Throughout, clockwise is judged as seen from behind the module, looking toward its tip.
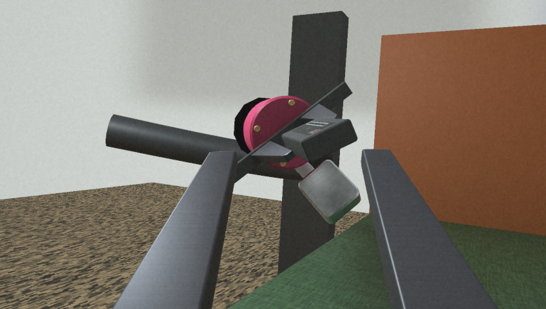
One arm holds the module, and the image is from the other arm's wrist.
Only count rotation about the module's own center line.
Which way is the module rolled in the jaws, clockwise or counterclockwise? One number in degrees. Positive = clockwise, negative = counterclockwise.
-12

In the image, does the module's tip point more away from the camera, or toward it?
toward

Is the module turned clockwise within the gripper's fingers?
no
